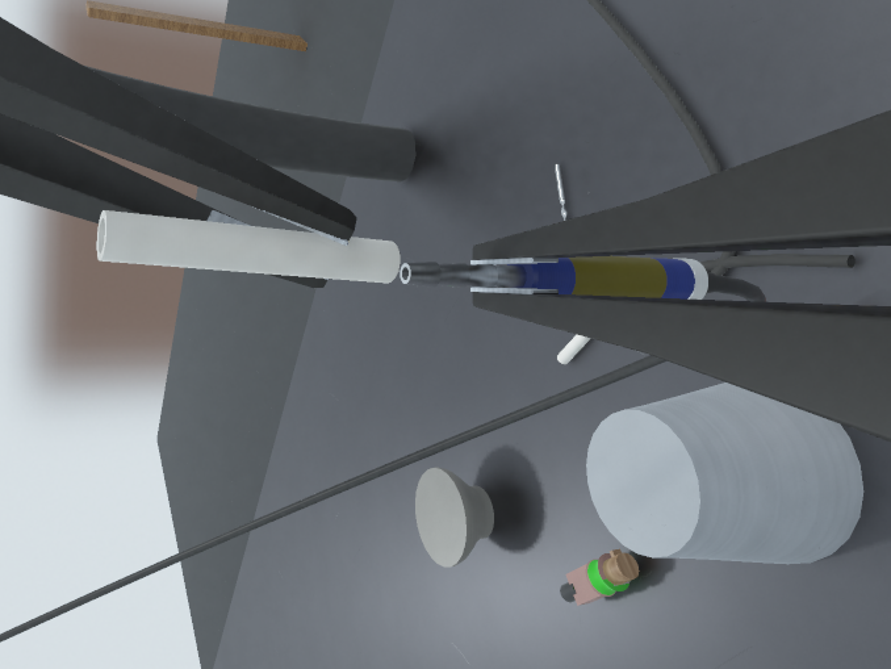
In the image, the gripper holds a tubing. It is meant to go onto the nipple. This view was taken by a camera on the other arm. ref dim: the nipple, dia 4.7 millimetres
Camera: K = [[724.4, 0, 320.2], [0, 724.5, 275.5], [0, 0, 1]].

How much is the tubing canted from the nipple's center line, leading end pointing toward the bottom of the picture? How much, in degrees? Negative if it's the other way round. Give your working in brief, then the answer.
Leading end at (389, 262)
30 mm back along its center line: (228, 247)
If it were straight, that would be at (224, 256)
The difference has a component of 8.9 px toward the top of the picture
At about 6.32 px/mm, that's 8.9 / 6.32 = 1.4 mm
Its rear end leans asin(1.4 / 30) = 3° that way, so its leading end points toward the bottom of the picture
Final answer: 3
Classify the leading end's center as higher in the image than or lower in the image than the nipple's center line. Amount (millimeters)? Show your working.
Leading end at (389, 262), nipple at (405, 273)
Gap along the axis ≈ 3.0 mm
Pushed straight on, it lands at (404, 262)
Its miss has a component of 10.7 px toward the top of the picture
Scale that way ≈ 5.64 px/mm
Offset = 10.7 / 5.64 = 1.9 mm
Final answer: 1.9 mm higher
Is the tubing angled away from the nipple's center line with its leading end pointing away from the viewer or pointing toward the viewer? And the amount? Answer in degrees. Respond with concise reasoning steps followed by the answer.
If it were straight, the tubing would be seen about 61° from end-on
It's seen about 58° from end-on
Its rear end leans 61 - 58 = 3° toward the viewer, so its leading end points away from the viewer
Final answer: 3° away
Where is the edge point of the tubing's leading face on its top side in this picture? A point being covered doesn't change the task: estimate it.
(391, 241)
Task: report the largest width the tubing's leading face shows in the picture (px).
42
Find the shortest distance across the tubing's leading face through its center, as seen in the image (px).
22
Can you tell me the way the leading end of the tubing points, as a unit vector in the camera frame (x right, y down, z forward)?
[0.89, 0.07, 0.45]
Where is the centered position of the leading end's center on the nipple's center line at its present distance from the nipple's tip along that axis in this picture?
(390, 273)
